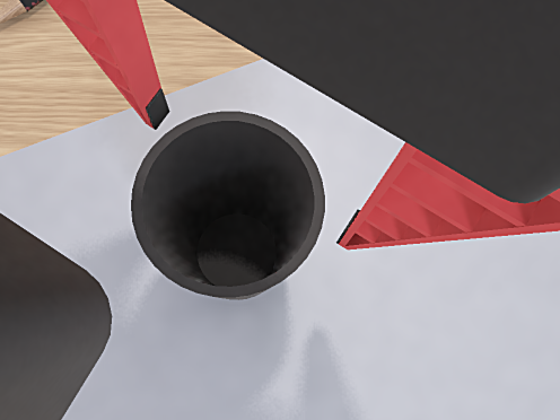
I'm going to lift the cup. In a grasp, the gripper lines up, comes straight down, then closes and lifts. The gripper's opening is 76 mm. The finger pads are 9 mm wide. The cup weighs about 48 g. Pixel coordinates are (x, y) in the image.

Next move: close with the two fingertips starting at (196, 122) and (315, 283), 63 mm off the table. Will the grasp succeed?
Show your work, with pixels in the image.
Way in: clear.
The fingers overlap it by 23 mm from their tips.
Width at the pads: 58 mm
Once gripped, the pads press on it about 10° from head-on.
Weight: about 48 g
Center of mass: (233, 233), 11 mm horizontally from the middle of where it's gripped
The pads can hold that.
Answer: Yes.
